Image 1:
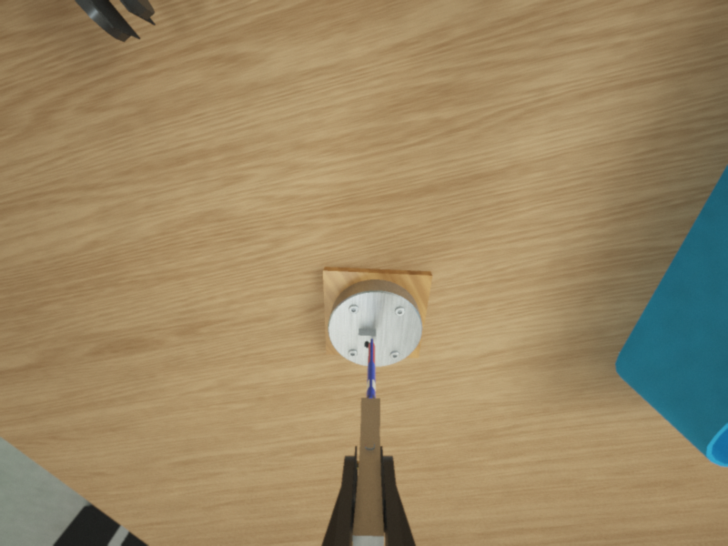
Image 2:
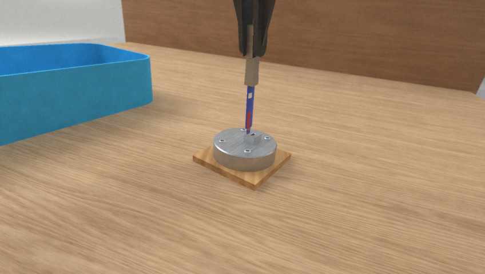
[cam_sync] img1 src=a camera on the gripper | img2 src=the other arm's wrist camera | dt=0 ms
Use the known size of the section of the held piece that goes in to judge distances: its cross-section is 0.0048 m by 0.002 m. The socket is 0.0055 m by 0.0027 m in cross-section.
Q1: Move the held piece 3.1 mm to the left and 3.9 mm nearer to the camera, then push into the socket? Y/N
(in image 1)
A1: No. That move goes the wrong way. Tilt the held piece's back end 5° further from the camera, pivoting on its tip. Roll it 3° clockwise, as seen from its back end. Move the held piece 3.1 mm to the left and 3.9 mm further from the camera. Then guide it straight in.
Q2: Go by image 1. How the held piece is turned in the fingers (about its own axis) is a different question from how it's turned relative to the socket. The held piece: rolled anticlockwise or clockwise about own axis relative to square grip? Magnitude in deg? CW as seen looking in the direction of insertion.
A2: Unclear from this view: probably between 31° clockwise and 7° anticlockwise. A closer look or another angle would help.
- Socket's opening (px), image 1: [366, 344]
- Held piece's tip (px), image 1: [371, 341]
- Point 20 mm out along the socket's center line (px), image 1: [366, 369]
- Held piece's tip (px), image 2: [248, 133]
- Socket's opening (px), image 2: [253, 134]
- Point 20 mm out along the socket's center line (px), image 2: [255, 114]
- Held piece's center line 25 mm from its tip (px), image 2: [249, 108]
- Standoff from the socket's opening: 1.8 mm
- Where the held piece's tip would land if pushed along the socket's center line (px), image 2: [248, 134]
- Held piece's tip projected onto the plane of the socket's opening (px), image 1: [371, 339]
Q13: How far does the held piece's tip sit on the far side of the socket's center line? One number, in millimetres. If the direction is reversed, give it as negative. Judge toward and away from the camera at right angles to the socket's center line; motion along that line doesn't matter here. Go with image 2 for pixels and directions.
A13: -2.0
